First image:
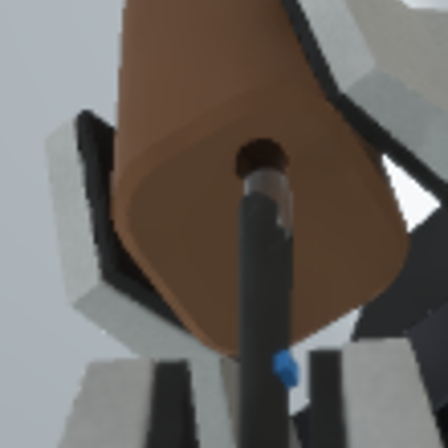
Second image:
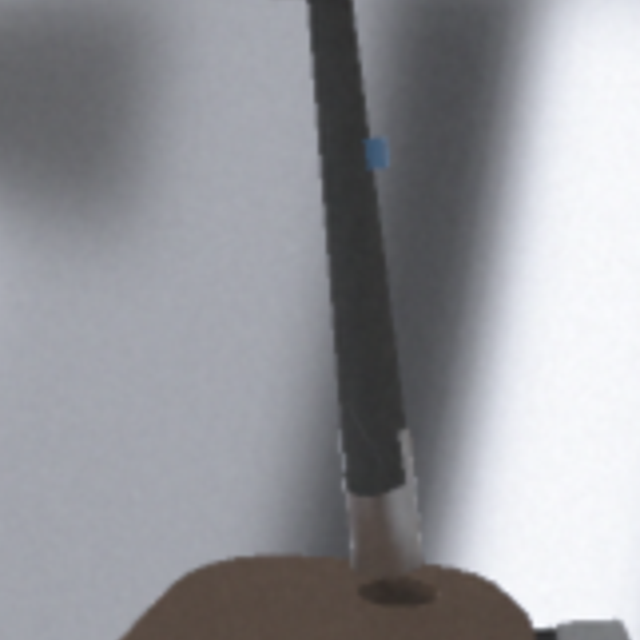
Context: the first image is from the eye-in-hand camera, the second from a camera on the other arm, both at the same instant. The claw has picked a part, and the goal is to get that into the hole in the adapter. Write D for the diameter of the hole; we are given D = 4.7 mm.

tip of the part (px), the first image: [266, 187]
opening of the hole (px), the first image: [261, 162]
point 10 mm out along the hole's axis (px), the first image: [271, 220]
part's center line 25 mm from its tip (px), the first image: [264, 387]
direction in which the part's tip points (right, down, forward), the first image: [-0.05, -0.36, 0.93]
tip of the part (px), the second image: [388, 566]
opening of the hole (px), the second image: [399, 590]
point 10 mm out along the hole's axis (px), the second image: [401, 425]
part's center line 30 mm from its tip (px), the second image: [336, 59]
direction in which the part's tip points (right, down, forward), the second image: [0.10, 0.99, 0.03]
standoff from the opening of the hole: 2 mm
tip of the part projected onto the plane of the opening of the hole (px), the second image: [387, 599]
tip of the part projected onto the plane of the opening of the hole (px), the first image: [264, 177]
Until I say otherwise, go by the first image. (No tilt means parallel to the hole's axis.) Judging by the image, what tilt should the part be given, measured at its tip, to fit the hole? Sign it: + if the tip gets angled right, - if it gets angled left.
-6°
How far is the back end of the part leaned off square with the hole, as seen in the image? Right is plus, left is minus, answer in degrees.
-6°
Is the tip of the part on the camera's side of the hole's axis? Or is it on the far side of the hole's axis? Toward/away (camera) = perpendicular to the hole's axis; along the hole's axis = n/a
far side
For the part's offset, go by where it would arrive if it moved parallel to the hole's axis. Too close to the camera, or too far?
Too far.
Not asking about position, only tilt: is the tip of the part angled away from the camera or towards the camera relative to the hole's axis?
towards
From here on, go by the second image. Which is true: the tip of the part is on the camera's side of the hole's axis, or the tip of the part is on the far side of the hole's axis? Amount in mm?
camera's side, 1 mm
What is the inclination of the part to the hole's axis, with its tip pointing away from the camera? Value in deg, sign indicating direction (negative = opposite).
0
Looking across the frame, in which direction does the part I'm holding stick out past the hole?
To the left.
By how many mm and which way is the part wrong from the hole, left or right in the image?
1 mm left
